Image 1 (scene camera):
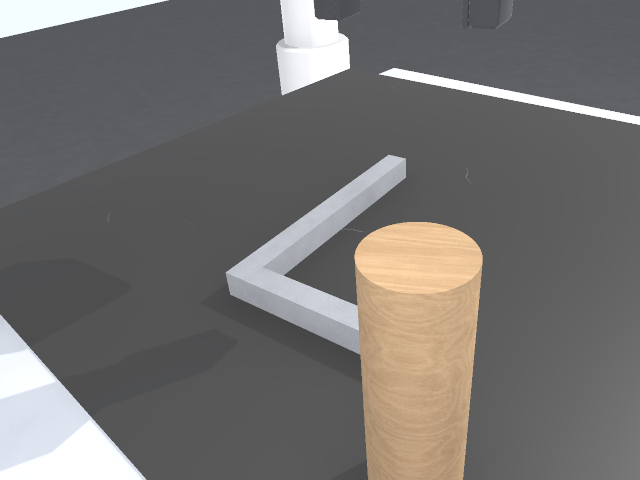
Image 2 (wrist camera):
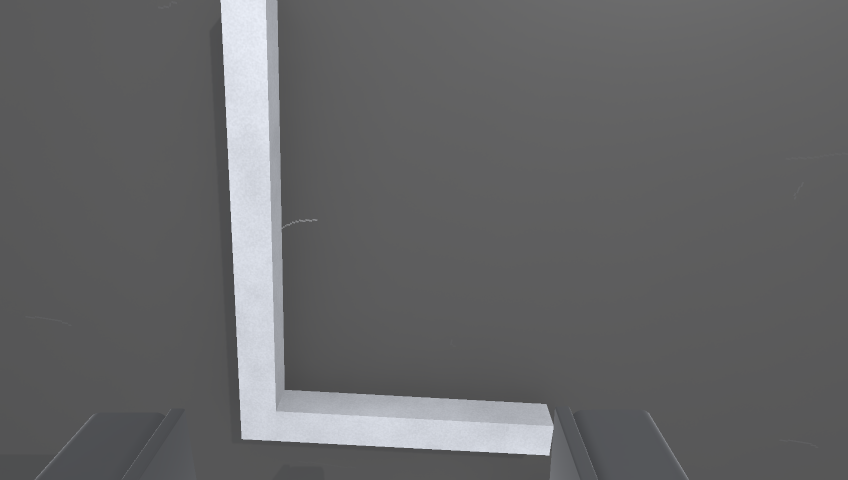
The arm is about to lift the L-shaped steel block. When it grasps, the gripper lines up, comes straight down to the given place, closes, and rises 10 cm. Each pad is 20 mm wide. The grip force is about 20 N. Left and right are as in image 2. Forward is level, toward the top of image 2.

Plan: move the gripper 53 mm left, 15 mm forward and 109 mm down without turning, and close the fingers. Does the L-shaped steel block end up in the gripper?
No

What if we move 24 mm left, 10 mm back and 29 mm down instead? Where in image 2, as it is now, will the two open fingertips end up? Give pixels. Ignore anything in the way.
[141, 408] and [415, 406]

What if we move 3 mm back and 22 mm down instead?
[234, 400] and [528, 398]

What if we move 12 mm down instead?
[217, 416] and [538, 414]

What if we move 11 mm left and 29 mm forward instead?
[102, 304] and [495, 301]

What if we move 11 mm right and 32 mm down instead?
[294, 361] and [568, 359]

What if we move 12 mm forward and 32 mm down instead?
[241, 313] and [525, 311]
